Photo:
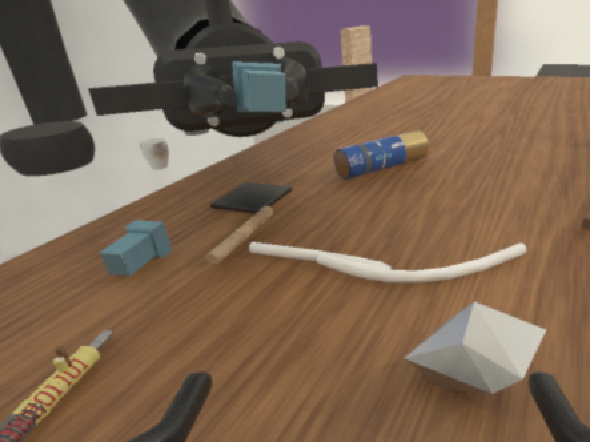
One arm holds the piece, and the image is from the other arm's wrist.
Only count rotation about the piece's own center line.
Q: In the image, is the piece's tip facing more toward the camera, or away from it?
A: toward
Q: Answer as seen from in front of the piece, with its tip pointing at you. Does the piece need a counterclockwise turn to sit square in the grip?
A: yes
